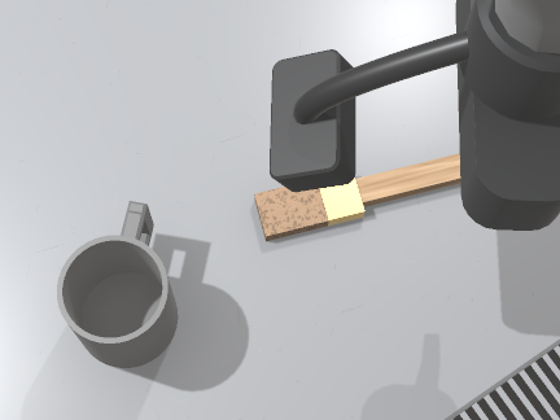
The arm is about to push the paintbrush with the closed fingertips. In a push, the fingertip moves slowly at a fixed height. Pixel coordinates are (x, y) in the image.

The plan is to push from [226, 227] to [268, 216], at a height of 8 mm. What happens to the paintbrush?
It slides along with almost no turn.

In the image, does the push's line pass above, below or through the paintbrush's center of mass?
Through it

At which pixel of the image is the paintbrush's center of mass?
[353, 194]
